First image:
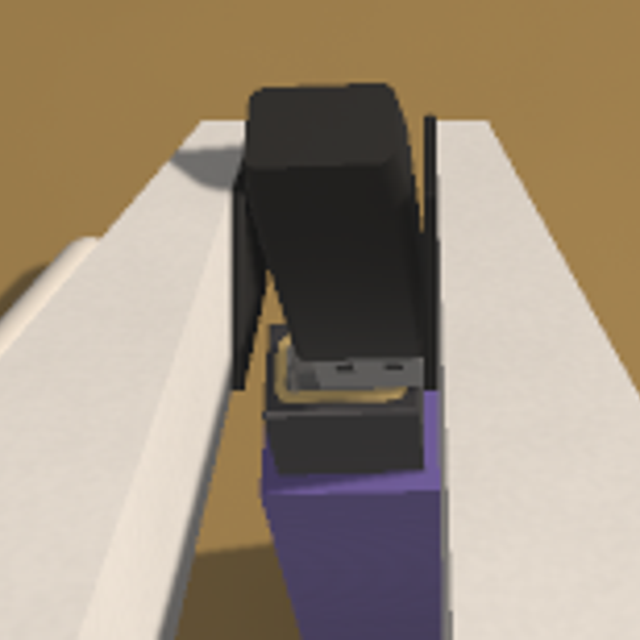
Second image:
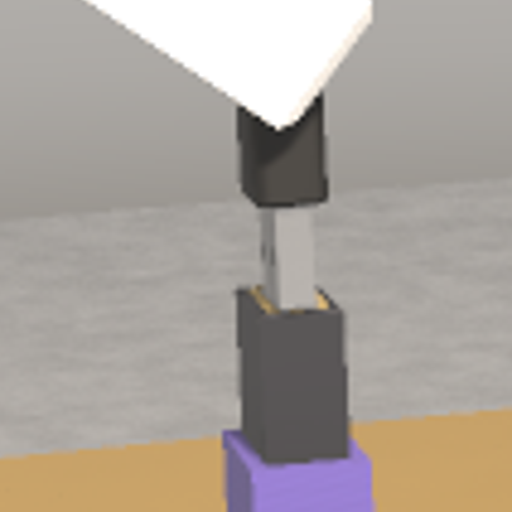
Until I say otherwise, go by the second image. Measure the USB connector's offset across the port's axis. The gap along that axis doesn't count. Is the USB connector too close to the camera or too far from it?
Too close
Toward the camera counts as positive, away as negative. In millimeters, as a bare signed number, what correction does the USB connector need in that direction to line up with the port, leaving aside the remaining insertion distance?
-4
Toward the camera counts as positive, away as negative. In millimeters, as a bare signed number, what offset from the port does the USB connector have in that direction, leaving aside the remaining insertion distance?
4
